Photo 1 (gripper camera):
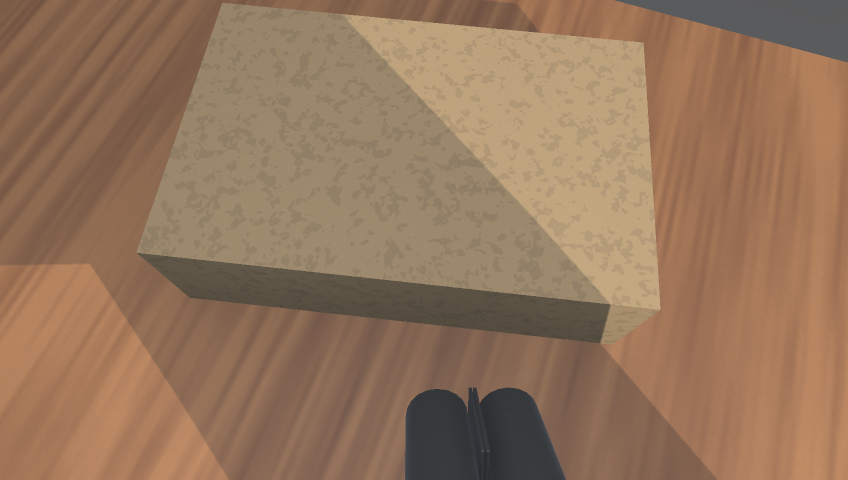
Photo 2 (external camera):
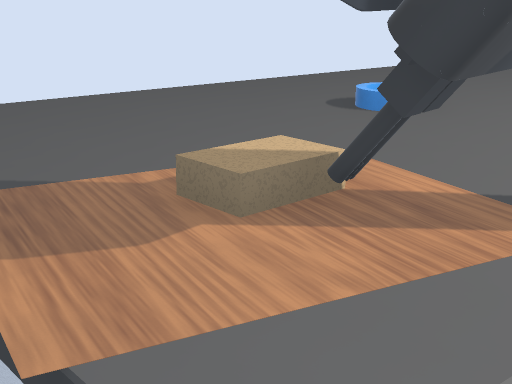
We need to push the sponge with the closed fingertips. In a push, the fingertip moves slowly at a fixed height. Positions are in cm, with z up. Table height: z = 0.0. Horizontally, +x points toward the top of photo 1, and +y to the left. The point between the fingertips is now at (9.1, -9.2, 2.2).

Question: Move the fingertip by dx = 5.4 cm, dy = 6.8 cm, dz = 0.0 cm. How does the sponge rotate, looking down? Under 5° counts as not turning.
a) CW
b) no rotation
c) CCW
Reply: a

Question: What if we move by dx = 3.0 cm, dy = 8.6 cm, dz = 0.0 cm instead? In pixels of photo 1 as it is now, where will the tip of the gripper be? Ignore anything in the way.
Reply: (71, 273)

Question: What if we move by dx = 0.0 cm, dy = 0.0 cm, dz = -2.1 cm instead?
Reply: (463, 427)

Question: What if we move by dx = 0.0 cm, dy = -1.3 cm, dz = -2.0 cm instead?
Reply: (519, 427)
